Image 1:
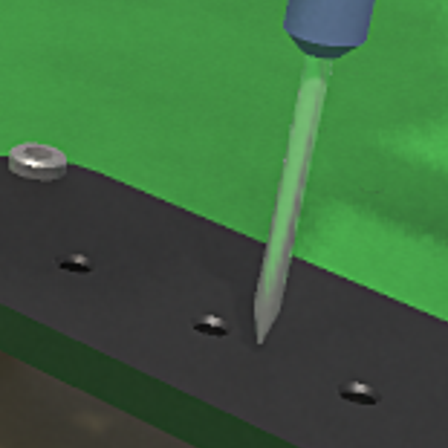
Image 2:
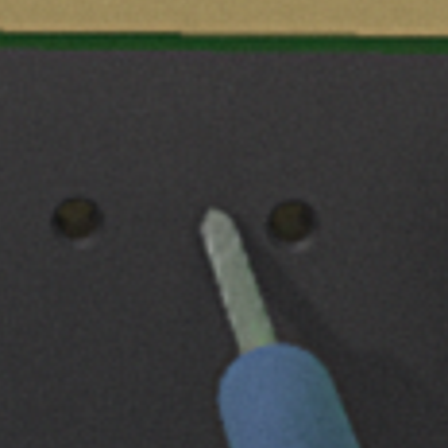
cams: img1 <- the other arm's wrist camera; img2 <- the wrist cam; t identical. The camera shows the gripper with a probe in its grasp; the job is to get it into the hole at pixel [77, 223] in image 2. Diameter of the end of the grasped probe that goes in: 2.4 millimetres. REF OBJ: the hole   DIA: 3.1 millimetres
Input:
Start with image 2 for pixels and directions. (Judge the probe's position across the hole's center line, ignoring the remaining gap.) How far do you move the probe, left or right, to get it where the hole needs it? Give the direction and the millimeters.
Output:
10 mm left
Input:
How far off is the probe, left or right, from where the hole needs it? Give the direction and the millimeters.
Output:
10 mm right
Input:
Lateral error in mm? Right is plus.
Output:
10 mm
